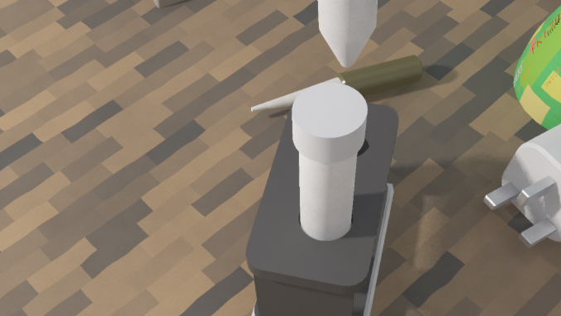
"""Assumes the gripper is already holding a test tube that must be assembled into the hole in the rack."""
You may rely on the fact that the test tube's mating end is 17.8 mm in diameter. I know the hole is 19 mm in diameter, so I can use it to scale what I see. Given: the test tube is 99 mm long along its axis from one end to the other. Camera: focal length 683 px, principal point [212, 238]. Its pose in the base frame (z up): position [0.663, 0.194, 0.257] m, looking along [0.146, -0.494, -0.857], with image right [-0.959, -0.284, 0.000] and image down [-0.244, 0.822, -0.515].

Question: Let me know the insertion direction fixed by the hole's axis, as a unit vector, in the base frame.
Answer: [-0.12, 0.00, -0.99]
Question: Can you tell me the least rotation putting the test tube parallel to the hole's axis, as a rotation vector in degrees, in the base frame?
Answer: [0, -3, 0]
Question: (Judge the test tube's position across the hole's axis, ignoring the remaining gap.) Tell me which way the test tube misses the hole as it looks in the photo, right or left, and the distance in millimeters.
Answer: Left, 1.0 millimeters
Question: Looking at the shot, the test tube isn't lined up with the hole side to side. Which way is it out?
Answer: Left
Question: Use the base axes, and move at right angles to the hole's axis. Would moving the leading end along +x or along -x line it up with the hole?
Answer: -x
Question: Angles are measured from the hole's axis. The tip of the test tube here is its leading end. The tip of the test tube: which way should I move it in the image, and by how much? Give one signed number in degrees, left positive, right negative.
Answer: 2°
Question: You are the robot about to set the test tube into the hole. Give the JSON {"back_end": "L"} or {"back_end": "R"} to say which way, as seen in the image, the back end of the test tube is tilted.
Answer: {"back_end": "L"}
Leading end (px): [347, 62]
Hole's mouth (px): [345, 139]
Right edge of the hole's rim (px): [370, 140]
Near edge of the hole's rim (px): [344, 158]
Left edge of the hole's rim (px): [320, 138]
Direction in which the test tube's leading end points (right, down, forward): [0.16, 0.55, 0.82]
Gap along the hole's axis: 38.5 mm
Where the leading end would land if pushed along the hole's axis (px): [342, 139]
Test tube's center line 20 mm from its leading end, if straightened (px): [350, 13]
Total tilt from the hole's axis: 3 deg
